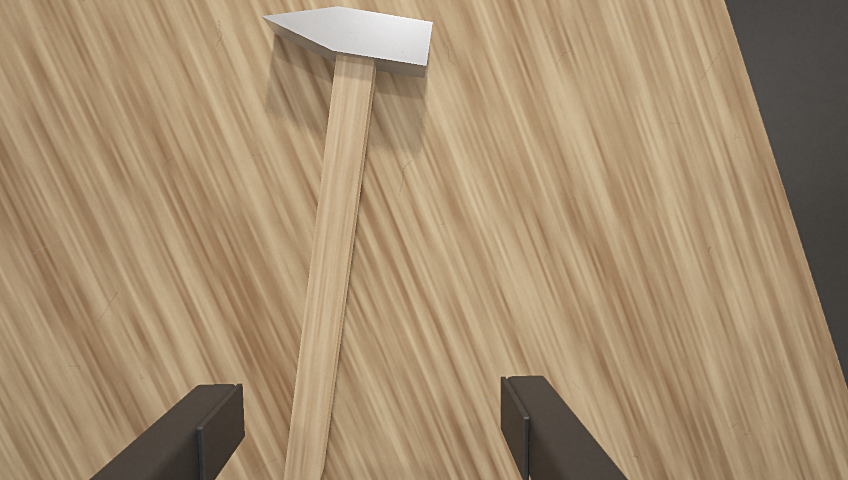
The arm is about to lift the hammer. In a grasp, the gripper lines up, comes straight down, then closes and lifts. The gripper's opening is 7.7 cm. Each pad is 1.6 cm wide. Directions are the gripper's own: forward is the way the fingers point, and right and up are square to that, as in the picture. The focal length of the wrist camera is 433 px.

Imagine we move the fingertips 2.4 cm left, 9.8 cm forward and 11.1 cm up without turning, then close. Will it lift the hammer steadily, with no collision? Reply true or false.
true
